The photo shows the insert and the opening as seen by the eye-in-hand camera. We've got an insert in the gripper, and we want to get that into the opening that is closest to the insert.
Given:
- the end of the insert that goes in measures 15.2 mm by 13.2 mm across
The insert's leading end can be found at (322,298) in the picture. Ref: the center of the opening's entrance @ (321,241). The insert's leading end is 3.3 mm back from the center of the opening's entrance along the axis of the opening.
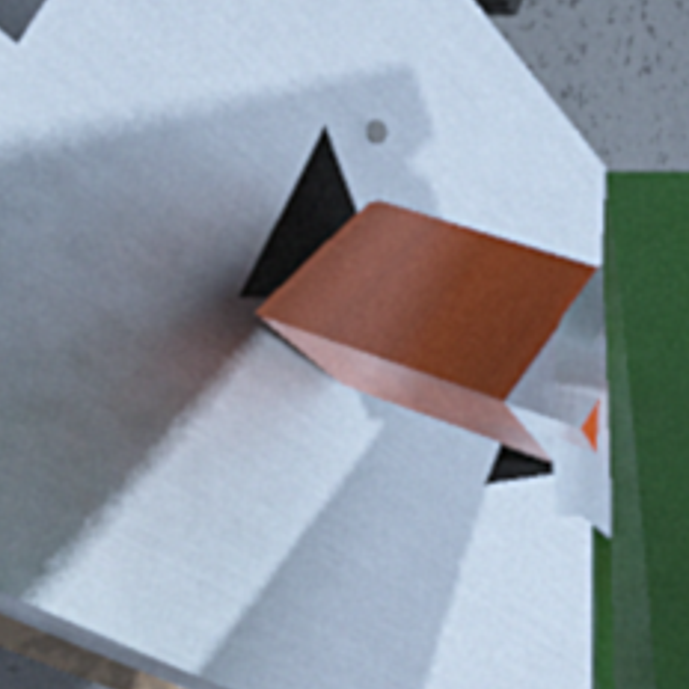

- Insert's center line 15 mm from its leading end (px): (499,358)
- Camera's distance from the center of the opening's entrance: 9.6 cm
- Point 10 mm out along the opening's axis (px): (414,240)
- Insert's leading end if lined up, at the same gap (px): (350,241)
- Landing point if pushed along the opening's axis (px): (293,297)

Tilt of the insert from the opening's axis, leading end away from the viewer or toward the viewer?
Toward

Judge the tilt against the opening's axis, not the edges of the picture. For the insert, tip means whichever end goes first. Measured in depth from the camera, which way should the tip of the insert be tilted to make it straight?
Away from the camera

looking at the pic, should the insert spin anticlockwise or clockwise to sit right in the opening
anticlockwise

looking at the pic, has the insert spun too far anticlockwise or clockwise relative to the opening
clockwise

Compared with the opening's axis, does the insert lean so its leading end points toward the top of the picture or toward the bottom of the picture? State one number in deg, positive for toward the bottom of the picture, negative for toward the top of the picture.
-16

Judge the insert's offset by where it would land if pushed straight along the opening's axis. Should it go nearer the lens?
No
